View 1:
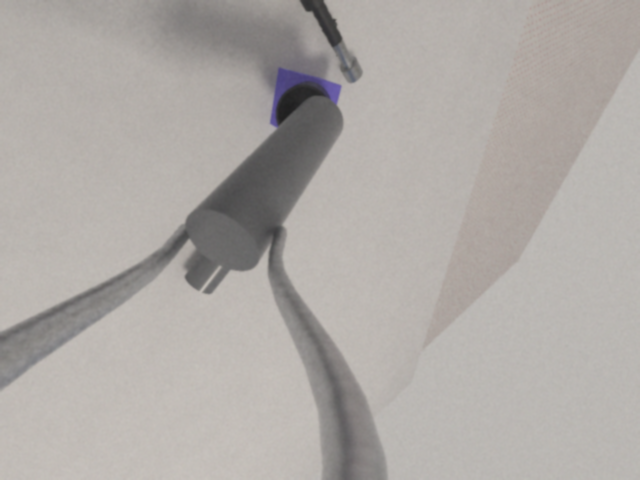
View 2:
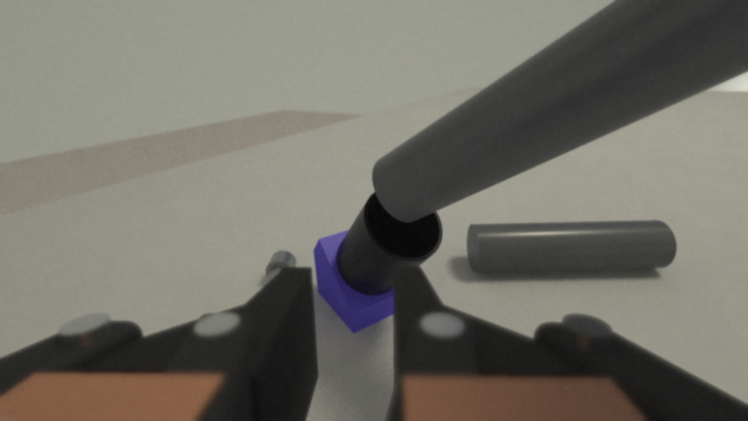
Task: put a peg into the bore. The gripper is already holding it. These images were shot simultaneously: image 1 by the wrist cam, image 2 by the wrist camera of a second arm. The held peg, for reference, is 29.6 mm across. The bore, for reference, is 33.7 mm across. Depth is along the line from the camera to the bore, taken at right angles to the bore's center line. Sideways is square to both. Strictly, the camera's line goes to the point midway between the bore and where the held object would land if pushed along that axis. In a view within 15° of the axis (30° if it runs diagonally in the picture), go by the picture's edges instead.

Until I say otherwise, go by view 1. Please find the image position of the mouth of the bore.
[303, 116]
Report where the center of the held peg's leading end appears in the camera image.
[320, 121]
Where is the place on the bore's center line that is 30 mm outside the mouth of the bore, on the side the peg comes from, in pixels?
[299, 124]
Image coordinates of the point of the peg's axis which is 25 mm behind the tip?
[306, 138]
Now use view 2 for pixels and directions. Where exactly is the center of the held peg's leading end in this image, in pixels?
[399, 188]
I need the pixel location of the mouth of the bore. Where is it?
[404, 221]
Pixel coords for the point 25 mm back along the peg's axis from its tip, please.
[446, 162]
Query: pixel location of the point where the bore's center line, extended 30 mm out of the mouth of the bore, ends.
[437, 182]
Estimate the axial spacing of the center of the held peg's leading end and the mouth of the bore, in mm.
10
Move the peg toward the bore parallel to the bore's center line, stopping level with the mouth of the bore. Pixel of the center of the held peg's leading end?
[390, 201]
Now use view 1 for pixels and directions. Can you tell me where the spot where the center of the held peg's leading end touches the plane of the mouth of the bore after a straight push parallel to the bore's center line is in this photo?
[320, 118]
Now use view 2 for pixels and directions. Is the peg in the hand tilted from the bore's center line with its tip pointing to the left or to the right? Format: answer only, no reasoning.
left
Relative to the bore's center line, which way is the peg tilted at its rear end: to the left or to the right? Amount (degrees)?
19 deg right
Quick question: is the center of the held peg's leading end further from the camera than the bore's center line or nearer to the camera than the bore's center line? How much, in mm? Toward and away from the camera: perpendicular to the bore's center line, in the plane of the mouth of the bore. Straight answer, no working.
4 mm further
